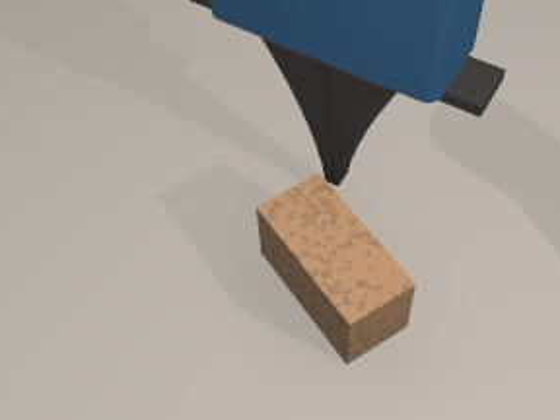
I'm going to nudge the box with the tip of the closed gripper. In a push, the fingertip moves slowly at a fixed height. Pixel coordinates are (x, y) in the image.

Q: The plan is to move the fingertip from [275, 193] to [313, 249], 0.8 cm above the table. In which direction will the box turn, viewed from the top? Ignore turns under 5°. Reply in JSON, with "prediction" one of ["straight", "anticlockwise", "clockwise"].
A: {"prediction": "straight"}
